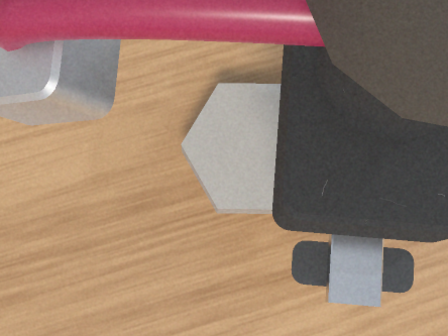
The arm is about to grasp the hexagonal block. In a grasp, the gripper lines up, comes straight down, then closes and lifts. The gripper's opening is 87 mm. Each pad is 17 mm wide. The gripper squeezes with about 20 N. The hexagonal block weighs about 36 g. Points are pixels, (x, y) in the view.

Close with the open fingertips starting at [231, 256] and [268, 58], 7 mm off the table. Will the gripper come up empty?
No.
